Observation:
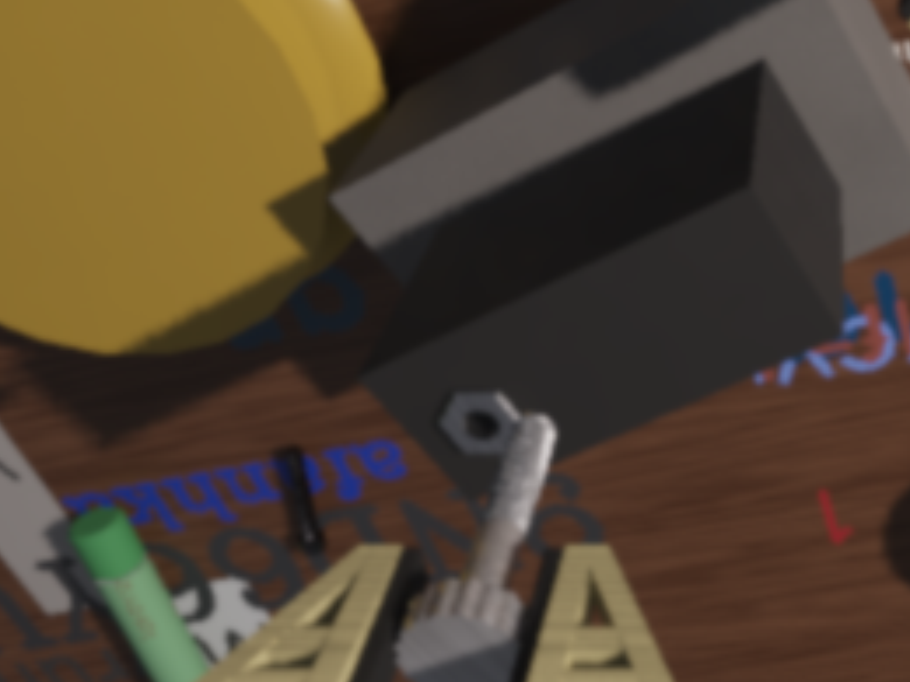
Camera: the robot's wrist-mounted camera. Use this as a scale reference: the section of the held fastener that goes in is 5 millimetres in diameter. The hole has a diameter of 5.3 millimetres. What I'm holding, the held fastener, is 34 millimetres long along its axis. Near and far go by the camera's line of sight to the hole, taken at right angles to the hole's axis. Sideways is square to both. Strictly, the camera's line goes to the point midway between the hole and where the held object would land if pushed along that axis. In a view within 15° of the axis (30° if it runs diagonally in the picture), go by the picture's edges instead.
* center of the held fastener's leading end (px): [533, 430]
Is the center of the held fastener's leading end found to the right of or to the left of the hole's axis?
right
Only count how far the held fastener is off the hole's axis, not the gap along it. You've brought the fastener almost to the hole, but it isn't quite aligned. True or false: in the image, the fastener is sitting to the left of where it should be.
False
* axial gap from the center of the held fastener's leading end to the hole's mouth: 22 mm
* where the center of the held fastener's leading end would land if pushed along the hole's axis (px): [566, 325]
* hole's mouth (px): [480, 425]
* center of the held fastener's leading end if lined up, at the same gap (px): [439, 537]
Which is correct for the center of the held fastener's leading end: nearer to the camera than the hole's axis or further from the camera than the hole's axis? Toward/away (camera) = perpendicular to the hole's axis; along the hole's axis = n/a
nearer
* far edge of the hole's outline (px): [476, 439]
